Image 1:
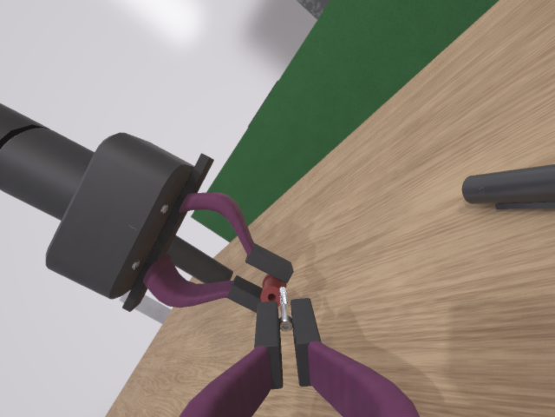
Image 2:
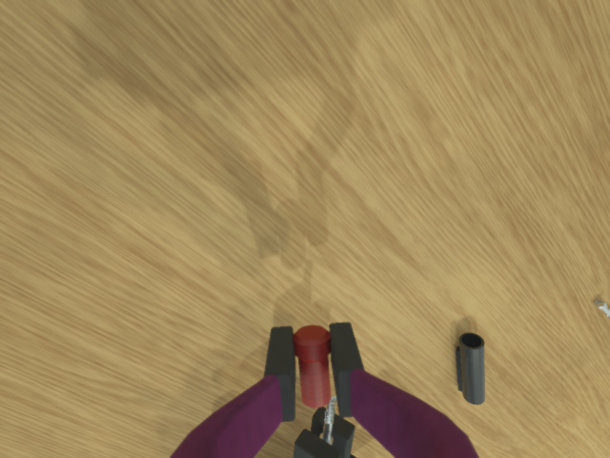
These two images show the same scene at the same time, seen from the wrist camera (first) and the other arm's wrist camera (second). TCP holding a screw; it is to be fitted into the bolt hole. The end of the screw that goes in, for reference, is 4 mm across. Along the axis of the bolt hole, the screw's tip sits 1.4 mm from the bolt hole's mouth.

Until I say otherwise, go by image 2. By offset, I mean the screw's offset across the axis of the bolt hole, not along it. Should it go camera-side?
Yes.

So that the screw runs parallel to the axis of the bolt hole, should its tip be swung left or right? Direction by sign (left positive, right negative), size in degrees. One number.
9

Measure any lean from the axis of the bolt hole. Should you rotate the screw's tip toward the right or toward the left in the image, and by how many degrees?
Toward the left, 9°

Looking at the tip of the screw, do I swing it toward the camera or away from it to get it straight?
Away
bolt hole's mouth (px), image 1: [271, 297]
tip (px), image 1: [282, 289]
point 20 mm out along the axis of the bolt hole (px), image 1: [268, 311]
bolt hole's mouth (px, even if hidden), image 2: [316, 396]
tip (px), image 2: [332, 393]
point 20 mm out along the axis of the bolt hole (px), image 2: [319, 438]
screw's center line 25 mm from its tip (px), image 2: [326, 435]
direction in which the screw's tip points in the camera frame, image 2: [0.08, -0.94, -0.32]
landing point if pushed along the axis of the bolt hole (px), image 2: [332, 390]
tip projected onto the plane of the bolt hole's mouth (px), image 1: [283, 289]
